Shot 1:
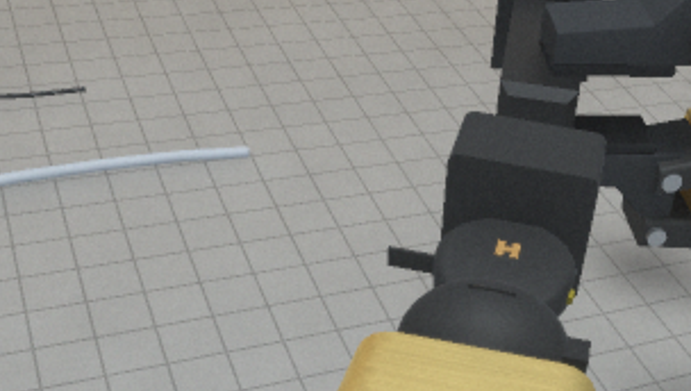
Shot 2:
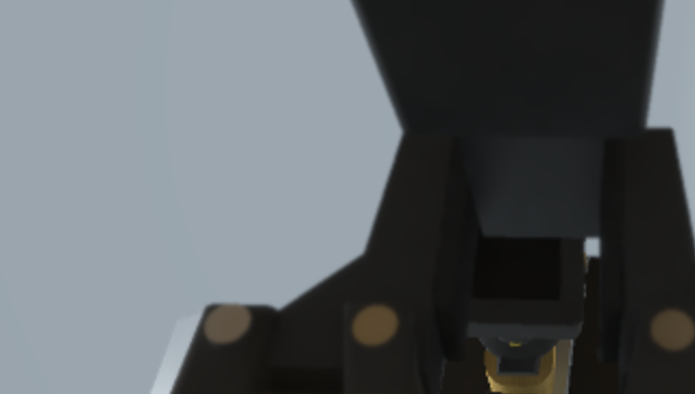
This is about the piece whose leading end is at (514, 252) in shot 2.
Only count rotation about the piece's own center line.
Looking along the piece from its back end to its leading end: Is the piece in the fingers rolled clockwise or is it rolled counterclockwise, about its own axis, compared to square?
clockwise

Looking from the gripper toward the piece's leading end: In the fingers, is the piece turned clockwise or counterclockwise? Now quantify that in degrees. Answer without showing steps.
clockwise, 4.9°

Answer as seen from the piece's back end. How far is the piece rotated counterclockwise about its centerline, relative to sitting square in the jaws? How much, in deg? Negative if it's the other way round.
-4.9

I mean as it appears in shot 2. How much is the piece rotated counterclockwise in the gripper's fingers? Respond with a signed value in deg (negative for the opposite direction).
4.9
